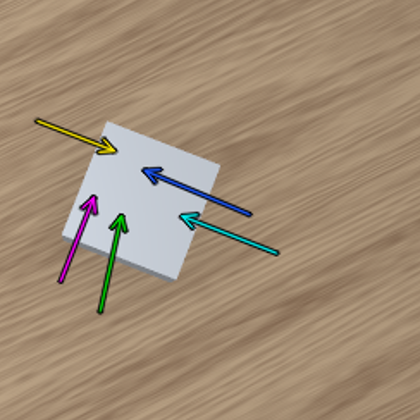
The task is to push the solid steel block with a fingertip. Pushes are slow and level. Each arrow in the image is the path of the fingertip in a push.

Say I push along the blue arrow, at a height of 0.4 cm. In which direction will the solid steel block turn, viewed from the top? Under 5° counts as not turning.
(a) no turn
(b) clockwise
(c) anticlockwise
c
